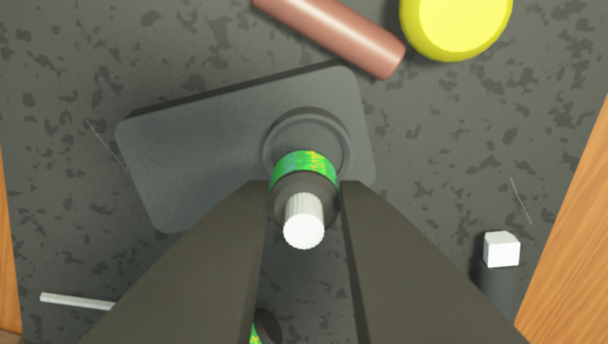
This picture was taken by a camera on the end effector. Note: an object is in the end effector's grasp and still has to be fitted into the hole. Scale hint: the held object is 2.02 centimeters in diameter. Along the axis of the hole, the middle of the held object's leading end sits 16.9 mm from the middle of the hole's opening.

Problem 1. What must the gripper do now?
It's lined up and straight, so push it straight in.
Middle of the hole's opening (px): [308, 158]
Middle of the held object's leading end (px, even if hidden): [304, 176]
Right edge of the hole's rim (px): [344, 158]
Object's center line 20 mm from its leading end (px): [303, 205]
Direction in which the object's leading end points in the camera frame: [0.00, -0.40, 0.92]
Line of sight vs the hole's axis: 22 deg
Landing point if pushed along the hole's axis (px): [304, 157]
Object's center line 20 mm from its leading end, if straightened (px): [304, 205]
